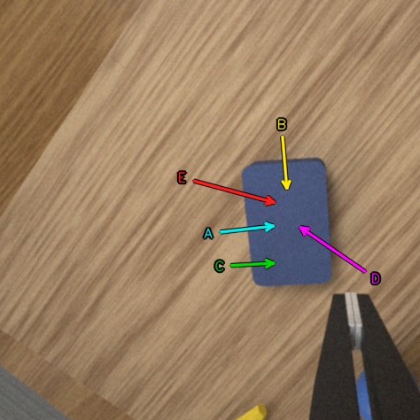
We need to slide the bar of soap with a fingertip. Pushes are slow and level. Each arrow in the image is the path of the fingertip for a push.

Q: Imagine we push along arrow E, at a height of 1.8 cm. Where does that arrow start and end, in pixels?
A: From (194, 180) to (273, 202)

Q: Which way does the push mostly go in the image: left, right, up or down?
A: right

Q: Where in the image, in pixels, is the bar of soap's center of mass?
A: (289, 221)

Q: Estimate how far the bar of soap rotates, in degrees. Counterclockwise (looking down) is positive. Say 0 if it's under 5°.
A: -15
